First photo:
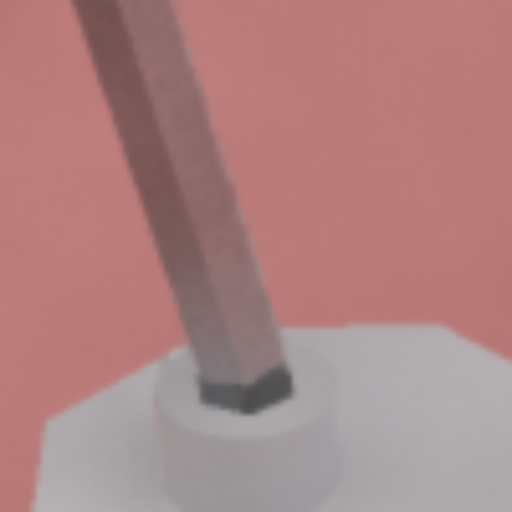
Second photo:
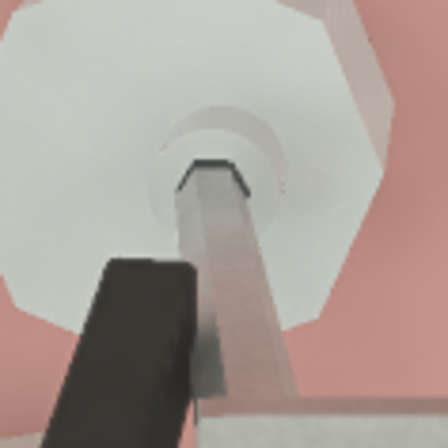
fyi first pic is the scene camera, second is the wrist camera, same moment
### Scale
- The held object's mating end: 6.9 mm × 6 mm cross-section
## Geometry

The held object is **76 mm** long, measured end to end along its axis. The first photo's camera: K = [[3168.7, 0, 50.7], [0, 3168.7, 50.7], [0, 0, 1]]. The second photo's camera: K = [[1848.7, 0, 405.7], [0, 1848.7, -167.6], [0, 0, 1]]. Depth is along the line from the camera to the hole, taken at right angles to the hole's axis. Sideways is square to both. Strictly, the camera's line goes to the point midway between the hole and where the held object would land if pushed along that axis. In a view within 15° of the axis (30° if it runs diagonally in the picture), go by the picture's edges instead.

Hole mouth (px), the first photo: (245, 384)
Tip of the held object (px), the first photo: (243, 360)
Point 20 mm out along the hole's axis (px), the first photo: (232, 136)
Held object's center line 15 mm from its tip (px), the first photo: (186, 188)
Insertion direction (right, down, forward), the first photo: [0.07, 0.88, 0.47]
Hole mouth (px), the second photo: (213, 192)
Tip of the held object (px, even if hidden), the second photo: (210, 199)
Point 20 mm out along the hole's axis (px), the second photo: (181, 270)
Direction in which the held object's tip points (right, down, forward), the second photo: [-0.14, -0.01, 0.99]
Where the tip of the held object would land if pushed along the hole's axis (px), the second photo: (213, 192)
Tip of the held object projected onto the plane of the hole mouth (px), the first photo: (244, 384)
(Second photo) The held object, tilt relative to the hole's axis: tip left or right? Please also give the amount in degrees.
Left, 6.4°
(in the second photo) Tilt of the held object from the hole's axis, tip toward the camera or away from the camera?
Away
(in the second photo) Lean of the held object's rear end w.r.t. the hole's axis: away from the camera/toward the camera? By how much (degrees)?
Toward, 11.2°
